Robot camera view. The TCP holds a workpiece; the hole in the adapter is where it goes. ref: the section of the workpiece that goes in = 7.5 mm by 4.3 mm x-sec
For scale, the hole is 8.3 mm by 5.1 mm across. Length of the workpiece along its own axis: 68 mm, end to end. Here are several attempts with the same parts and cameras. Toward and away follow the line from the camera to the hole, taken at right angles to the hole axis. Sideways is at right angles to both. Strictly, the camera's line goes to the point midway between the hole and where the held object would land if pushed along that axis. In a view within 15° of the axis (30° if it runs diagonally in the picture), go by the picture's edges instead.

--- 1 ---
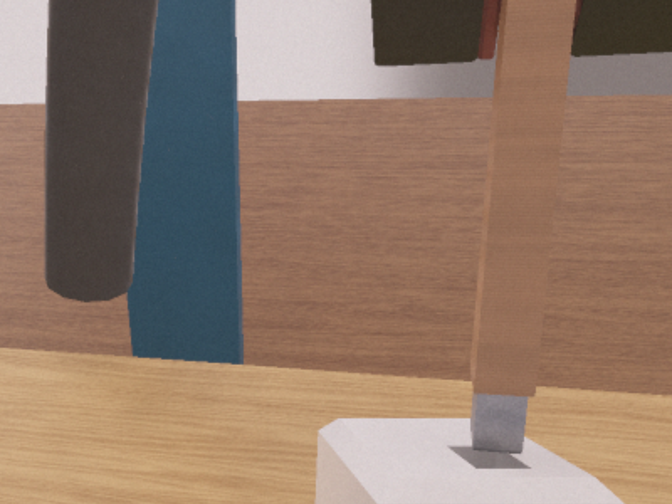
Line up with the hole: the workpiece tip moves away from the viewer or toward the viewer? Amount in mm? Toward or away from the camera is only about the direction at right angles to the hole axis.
toward, 1.5 mm
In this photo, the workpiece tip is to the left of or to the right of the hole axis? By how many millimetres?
right, 0.5 mm
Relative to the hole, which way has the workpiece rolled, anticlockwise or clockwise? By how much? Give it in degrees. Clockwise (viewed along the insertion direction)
clockwise, 18°
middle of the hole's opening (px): (487, 456)
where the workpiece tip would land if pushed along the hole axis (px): (493, 453)

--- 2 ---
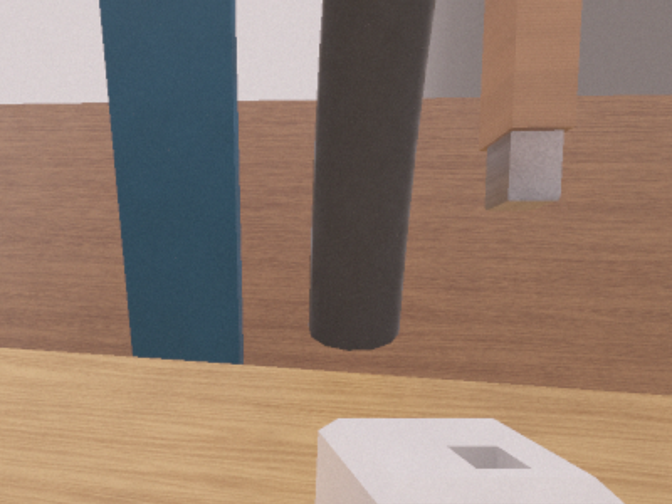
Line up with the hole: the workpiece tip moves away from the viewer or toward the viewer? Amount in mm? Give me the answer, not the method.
toward, 0.9 mm
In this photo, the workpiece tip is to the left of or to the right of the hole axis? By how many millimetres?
right, 1.1 mm
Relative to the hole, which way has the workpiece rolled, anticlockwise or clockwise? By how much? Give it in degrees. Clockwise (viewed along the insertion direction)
clockwise, 6°
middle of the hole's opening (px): (487, 456)
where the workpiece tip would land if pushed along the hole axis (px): (499, 455)

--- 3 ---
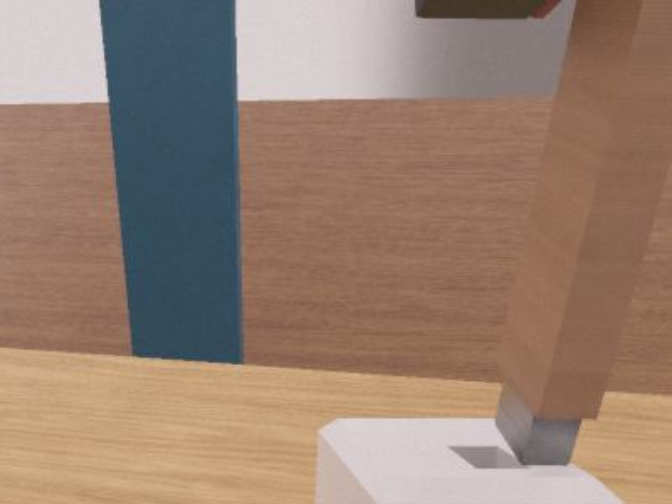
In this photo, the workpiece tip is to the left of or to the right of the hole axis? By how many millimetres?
right, 3.6 mm
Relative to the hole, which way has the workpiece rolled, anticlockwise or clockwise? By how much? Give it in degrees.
clockwise, 1°
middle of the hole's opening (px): (487, 456)
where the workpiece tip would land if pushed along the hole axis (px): (528, 457)

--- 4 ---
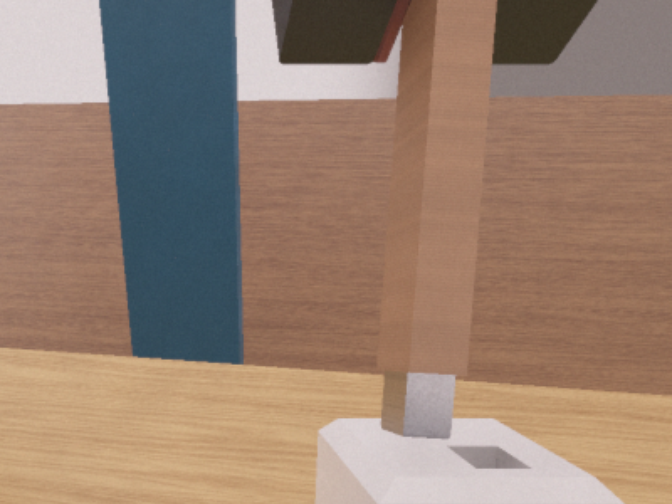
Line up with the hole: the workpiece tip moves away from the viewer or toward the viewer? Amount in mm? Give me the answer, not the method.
away, 2.6 mm
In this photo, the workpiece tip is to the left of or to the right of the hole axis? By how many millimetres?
left, 6.7 mm
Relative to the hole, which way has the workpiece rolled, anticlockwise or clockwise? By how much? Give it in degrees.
0°
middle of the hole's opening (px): (487, 456)
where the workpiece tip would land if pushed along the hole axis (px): (412, 457)
